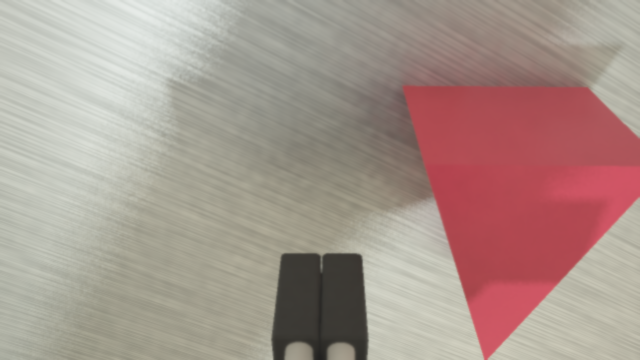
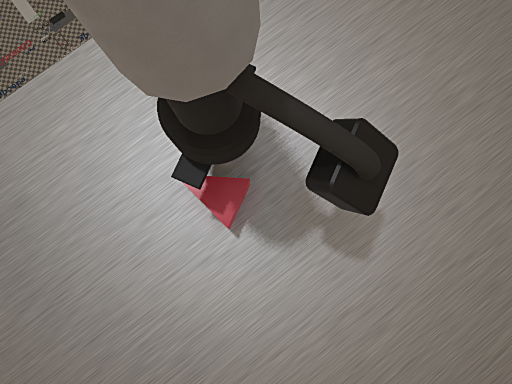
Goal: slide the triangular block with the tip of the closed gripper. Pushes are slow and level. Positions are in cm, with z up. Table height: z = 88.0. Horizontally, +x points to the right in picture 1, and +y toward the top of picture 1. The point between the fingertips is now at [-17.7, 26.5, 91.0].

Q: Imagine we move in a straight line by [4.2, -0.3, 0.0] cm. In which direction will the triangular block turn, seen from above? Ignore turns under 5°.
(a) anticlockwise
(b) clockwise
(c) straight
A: a

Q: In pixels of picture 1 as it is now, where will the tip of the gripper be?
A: [499, 289]

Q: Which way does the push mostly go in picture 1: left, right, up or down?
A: right

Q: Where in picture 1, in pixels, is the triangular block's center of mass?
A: [497, 195]

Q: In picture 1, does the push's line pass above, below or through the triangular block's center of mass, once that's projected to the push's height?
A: Below it
